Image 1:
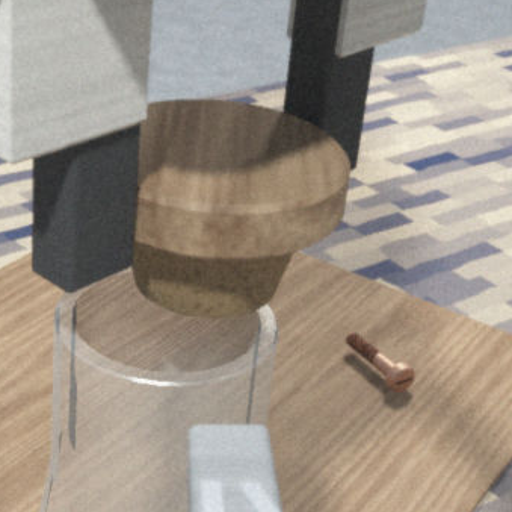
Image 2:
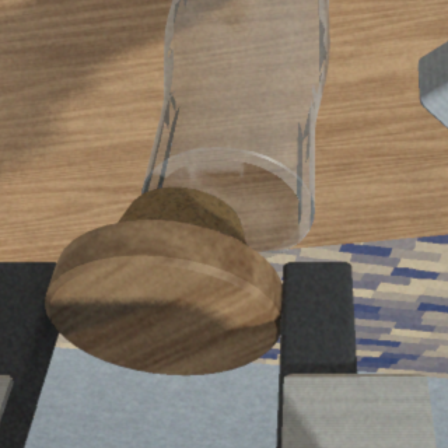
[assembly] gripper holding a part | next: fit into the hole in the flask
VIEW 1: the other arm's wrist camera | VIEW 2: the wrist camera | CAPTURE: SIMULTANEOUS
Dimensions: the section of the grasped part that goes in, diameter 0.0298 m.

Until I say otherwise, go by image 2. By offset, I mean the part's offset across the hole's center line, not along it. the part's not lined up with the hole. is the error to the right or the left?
to the left
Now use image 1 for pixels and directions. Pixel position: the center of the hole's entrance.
(166, 317)
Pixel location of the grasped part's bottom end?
(205, 280)
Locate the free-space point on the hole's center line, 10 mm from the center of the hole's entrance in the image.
(170, 263)
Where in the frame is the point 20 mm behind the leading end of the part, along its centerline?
(215, 170)
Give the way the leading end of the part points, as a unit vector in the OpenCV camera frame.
[-0.06, 0.88, 0.47]
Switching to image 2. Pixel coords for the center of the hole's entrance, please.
(229, 212)
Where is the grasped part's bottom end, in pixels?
(185, 225)
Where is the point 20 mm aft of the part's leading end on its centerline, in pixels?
(170, 309)
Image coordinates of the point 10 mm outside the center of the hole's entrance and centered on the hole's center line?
(224, 249)
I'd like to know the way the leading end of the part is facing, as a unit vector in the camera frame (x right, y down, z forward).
[-0.01, -0.78, 0.62]
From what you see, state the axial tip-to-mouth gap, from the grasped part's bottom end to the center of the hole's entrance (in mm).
3.7 mm
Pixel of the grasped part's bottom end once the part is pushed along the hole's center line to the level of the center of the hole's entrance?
(187, 212)
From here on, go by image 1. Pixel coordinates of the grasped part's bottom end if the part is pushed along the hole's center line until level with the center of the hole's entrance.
(203, 299)
